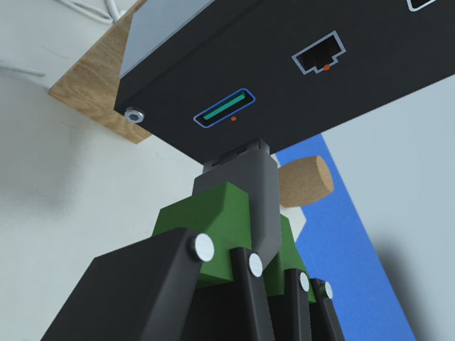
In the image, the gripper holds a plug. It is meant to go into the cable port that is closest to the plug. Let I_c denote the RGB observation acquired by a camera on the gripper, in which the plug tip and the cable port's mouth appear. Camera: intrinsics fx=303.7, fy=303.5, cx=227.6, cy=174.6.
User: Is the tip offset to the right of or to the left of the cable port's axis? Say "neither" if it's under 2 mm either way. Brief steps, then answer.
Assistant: Tip at [235, 156], cable port at [223, 109]
Gap along the axis ≈ 22.7 mm
Pushed straight in, it lands at [232, 104]
Its miss has a component of 9.2 px right
Scale that way ≈ 2.73 px/mm
Offset = 9.2 / 2.73 = 3.4 mm
Answer: right

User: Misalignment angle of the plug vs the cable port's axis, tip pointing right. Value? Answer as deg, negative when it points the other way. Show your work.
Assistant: Tip at [235, 156]
10 mm back along its center line: [233, 180]
If it were straight, that would be at [236, 182]
The difference has a component of 2.9 px left
At about 3.27 px/mm, that's 2.9 / 3.27 = 0.9 mm
Its rear end leans asin(0.9 / 10) = 5° that way, so its tip points right
Answer: 5

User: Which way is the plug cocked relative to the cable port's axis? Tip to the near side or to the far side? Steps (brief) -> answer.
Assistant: Tip at [235, 156]
10 mm back along its center line: [233, 180]
If it were straight, that would be at [236, 182]
The difference has a component of 2.0 px to the near side
At about 1.65 px/mm, that's 2.0 / 1.65 = 1.2 mm
Its rear end leans asin(1.2 / 10) = 7° that way, so its tip points to the far side
Answer: far side

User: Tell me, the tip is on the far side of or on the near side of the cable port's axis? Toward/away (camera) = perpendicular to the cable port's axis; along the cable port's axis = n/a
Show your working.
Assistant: Tip at [235, 156], cable port at [223, 109]
Gap along the axis ≈ 22.7 mm
Pushed straight in, it lands at [232, 104]
Its miss has a component of 4.0 px to the near side
Scale that way ≈ 1.95 px/mm
Offset = 4.0 / 1.95 = 2.1 mm
Answer: near side

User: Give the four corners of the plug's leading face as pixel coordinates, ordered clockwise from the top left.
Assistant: [202, 163], [259, 135], [270, 147], [214, 173]

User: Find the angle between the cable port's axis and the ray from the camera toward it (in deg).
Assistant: 46

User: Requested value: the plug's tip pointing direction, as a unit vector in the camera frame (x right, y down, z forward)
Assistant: [0.06, -0.78, 0.62]

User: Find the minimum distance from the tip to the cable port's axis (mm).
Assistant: 4.0

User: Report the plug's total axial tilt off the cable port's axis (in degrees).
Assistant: 9
